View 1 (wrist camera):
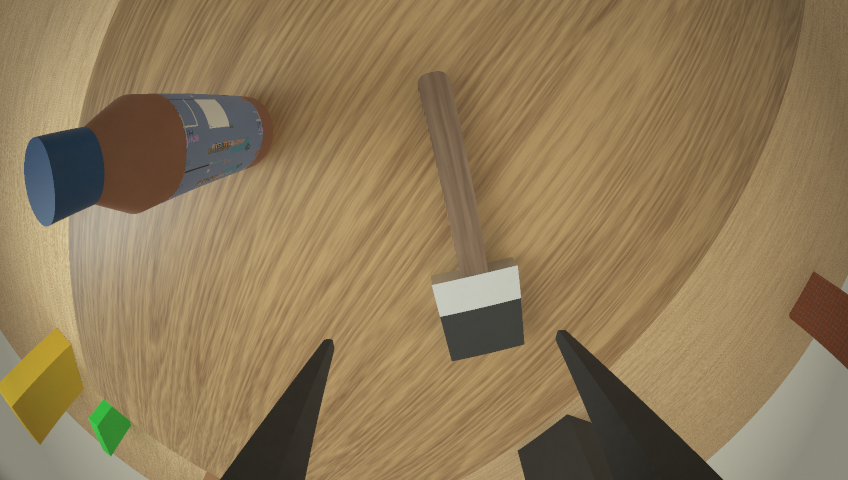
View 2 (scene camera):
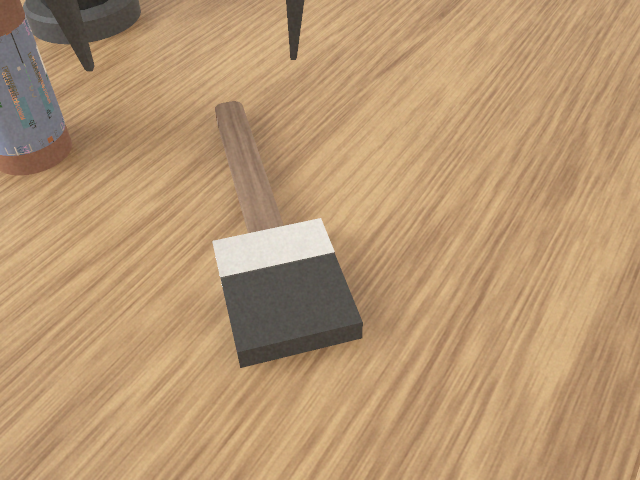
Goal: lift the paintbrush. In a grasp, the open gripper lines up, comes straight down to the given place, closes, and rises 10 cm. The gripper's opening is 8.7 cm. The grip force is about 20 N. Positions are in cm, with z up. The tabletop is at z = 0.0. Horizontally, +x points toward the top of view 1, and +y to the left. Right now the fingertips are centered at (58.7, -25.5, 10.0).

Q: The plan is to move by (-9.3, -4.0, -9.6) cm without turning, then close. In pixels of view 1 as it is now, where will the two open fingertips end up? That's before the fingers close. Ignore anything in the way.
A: (428, 355) and (534, 348)

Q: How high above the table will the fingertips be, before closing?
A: 0.4 cm

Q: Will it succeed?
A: No.

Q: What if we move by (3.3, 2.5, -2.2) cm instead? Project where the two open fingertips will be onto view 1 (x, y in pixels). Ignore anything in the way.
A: (277, 241) and (493, 236)

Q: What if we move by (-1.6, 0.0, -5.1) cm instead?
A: (358, 305) and (517, 300)
